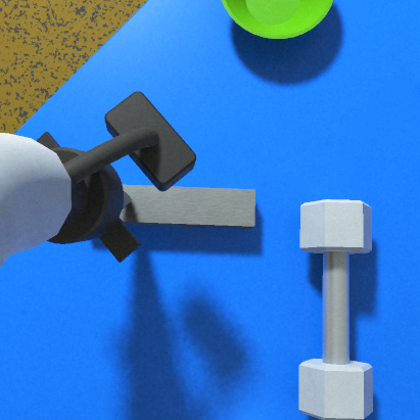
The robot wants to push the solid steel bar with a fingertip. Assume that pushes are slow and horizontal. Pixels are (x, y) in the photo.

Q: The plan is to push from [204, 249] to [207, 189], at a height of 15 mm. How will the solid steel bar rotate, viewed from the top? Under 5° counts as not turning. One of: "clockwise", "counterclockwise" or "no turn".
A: counterclockwise
